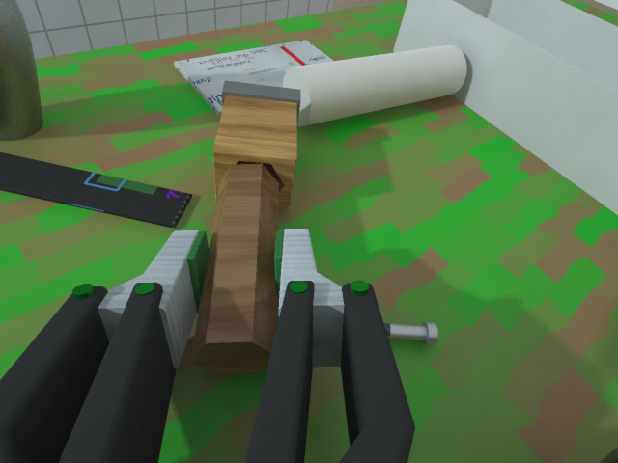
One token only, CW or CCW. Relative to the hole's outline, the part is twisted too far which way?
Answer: CCW

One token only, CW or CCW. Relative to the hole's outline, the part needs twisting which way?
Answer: CW

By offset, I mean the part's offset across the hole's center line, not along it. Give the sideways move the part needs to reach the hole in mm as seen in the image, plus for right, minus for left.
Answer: +1.8 mm

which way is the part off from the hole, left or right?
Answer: left

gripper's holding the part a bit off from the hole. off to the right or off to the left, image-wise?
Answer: to the left
